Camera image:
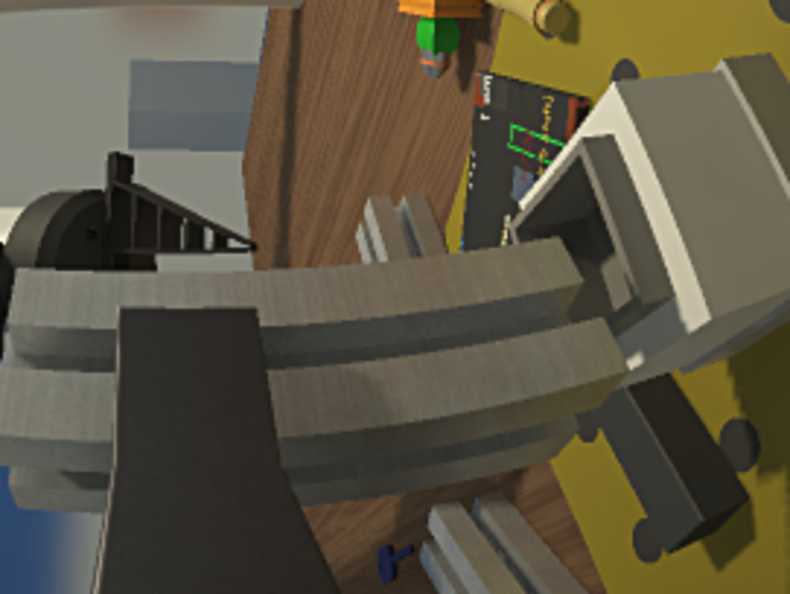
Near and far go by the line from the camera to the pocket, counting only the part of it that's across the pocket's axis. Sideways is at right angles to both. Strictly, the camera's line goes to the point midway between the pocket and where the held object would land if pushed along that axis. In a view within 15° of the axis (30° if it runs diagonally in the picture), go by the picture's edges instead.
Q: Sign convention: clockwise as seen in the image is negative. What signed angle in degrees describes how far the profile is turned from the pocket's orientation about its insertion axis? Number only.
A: 16.6

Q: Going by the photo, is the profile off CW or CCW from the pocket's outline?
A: It's off 16.6° CCW.

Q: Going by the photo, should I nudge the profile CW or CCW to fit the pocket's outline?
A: Nudge it 16.6° CW.

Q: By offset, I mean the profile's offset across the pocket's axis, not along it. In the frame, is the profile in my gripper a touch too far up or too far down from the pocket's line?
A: down

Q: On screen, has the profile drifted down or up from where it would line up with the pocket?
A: Down

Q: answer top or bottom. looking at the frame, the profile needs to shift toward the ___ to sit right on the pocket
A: top

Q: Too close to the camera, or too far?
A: Too close.

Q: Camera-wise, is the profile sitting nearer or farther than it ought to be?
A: nearer
